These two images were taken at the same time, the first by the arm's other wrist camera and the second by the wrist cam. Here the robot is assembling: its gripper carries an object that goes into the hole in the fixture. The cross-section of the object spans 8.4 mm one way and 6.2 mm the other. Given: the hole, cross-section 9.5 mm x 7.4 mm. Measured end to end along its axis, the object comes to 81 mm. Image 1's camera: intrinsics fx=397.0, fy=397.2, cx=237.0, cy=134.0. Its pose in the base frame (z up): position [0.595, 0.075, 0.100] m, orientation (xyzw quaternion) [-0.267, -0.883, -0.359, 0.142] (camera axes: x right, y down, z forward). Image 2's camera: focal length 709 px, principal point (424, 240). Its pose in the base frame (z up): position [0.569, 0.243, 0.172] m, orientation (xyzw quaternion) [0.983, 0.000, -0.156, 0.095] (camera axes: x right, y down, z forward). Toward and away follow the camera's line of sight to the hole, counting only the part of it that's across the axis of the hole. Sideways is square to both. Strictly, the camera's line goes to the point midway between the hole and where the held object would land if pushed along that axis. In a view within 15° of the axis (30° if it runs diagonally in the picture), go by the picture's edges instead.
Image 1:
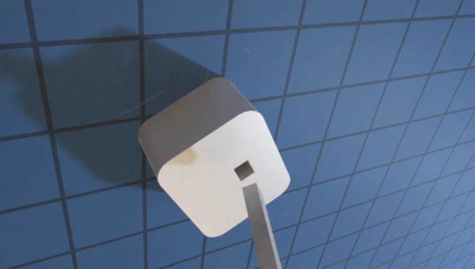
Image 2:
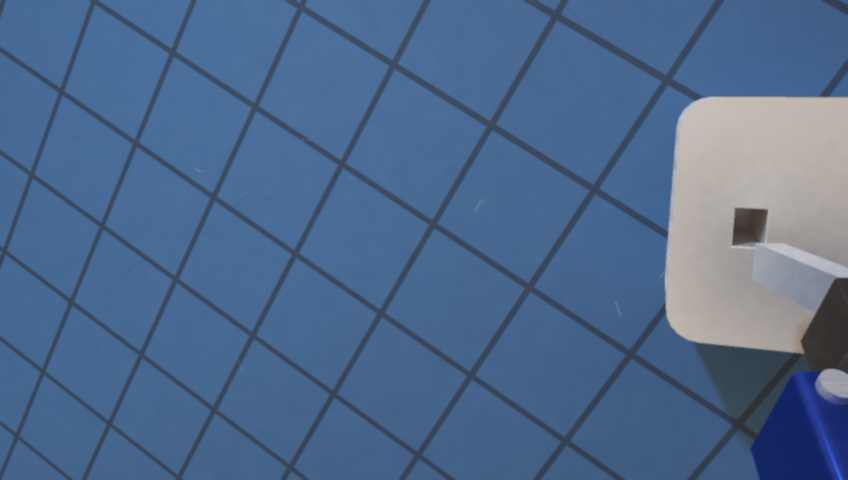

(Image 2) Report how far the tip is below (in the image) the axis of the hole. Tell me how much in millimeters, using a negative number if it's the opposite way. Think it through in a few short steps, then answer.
Tip at (767, 261), hole at (749, 228)
Gap along the axis ≈ 15.0 mm
Pushed straight in, it lands at (758, 248)
Its miss has a component of 19.8 px down in the image
Scale that way ≈ 4.05 px/mm
Offset = 19.8 / 4.05 = 4.9 mm
So: 4.9

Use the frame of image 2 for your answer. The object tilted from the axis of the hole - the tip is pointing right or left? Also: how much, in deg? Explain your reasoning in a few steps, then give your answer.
Tip at (767, 261)
20 mm back along its center line: (816, 283)
If it were straight, that would be at (782, 283)
The difference has a component of 35.2 px right
At about 5.66 px/mm, that's 35.2 / 5.66 = 6.2 mm
Its tail end leans asin(6.2 / 20) = 18° that way, so its tip points left
So: Left, 18°

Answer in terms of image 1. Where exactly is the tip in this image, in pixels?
(252, 190)

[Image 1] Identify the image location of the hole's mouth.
(244, 171)

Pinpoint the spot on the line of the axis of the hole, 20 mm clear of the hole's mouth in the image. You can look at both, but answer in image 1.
(266, 201)

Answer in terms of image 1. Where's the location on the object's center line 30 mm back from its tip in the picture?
(268, 258)

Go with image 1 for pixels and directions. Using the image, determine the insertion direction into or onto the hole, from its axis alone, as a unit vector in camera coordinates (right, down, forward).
[-0.44, -0.56, 0.70]

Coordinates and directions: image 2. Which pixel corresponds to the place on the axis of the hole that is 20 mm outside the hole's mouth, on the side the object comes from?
(761, 243)

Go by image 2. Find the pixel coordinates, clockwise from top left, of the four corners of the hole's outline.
(735, 207), (768, 209), (764, 248), (731, 246)

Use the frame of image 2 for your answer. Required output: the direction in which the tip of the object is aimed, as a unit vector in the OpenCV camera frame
[0.00, -0.19, 0.98]

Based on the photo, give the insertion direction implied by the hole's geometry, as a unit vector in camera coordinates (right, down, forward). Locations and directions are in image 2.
[0.31, -0.19, 0.93]

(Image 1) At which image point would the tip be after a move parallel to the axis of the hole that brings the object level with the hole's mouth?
(236, 167)
